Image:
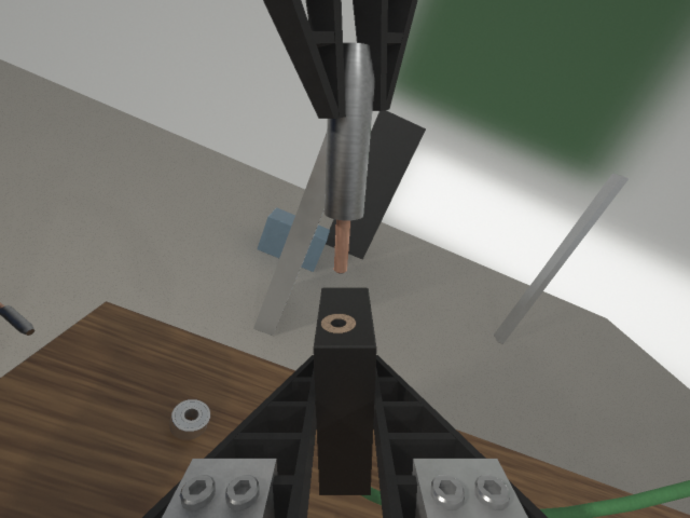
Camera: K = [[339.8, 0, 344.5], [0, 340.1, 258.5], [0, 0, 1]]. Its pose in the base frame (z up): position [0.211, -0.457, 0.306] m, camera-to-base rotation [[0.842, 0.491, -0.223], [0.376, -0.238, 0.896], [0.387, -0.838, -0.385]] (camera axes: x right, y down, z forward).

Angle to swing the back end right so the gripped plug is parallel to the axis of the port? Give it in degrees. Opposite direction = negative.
-3
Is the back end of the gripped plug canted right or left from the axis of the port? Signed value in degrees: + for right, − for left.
+3
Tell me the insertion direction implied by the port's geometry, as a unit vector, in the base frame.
[0.37, 0.11, -0.92]
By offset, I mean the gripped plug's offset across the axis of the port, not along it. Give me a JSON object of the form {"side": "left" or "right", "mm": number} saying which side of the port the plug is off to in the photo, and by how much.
{"side": "right", "mm": 0.7}
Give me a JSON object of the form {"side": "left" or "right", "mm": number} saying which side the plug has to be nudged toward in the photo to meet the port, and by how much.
{"side": "left", "mm": 0.7}
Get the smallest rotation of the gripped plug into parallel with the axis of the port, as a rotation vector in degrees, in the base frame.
[-2, -5, -1]
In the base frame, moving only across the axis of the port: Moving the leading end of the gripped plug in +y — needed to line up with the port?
No
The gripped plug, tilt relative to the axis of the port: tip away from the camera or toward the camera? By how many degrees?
Away, 4°
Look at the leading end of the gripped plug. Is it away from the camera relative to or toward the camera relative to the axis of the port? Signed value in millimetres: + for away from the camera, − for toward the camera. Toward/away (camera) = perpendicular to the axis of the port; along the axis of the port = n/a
+11.7
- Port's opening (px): (338, 323)
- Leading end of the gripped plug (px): (340, 271)
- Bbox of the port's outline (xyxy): [330, 318, 346, 327]
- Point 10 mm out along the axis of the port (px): (338, 291)
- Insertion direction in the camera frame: [0.00, 0.93, 0.37]
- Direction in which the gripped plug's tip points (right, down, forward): [-0.06, 0.90, 0.44]
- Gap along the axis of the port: 10.6 mm
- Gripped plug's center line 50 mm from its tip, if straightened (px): (339, 84)
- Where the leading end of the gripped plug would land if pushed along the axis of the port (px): (340, 302)
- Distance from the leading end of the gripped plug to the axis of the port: 11.7 mm
